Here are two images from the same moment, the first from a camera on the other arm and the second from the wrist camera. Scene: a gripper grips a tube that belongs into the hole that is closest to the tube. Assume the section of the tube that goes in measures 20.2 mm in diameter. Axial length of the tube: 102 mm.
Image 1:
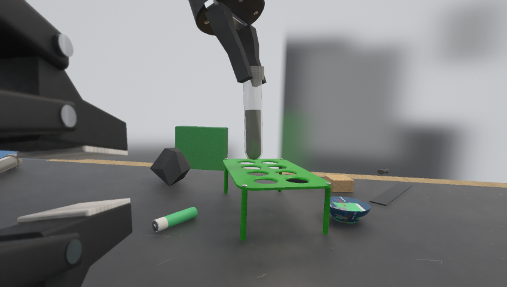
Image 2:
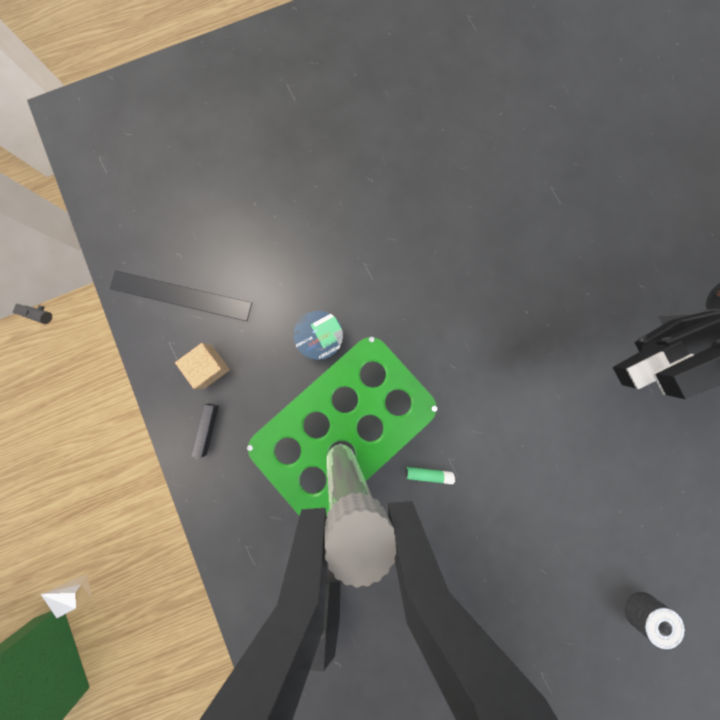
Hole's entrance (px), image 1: [251, 166]
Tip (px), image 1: [253, 159]
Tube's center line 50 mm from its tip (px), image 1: [253, 115]
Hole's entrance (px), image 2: [341, 454]
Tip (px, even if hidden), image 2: [339, 455]
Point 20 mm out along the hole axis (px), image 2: [340, 463]
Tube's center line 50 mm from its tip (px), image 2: [346, 483]
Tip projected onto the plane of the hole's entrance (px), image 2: [340, 451]
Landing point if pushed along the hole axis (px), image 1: [253, 167]
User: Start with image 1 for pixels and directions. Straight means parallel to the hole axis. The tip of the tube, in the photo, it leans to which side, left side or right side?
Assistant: right
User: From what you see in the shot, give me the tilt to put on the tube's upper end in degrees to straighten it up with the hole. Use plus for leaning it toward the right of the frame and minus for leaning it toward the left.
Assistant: 3°
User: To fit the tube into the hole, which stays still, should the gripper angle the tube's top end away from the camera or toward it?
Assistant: Angle the top end 6 degrees away from the camera.
